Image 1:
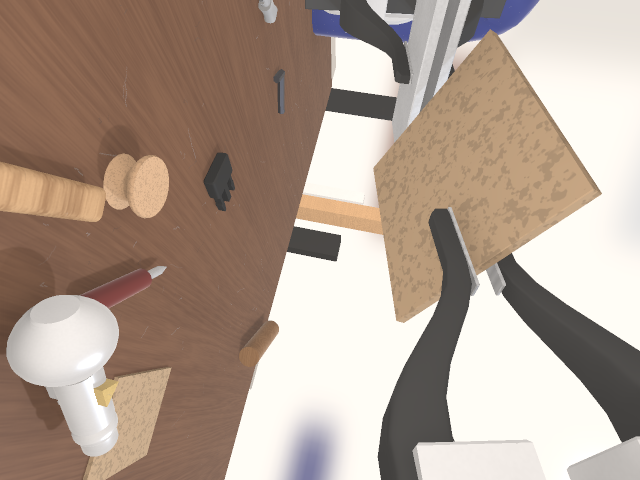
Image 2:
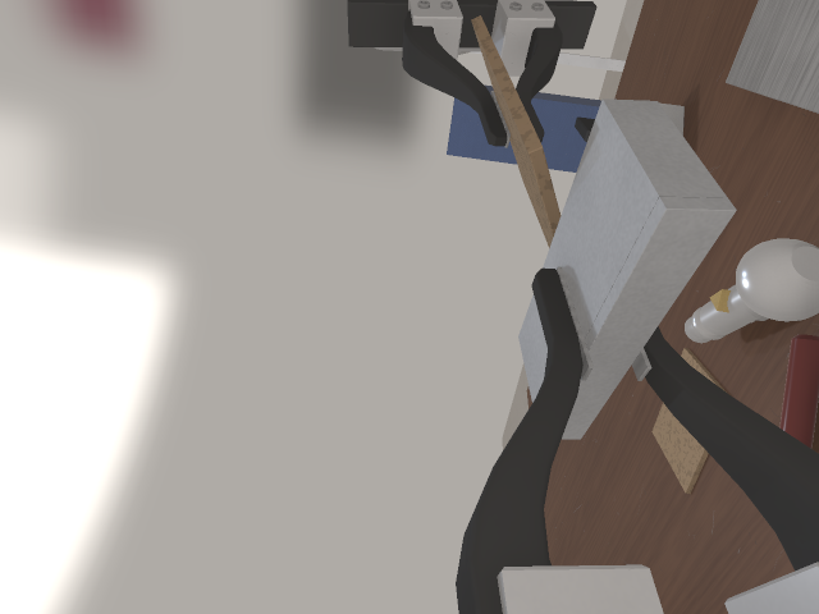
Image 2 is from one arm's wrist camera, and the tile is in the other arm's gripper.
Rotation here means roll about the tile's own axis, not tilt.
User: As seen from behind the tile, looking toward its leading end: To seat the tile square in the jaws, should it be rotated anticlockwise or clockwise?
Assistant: anticlockwise

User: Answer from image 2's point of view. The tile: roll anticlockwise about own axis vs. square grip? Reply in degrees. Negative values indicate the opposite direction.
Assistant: +26.8
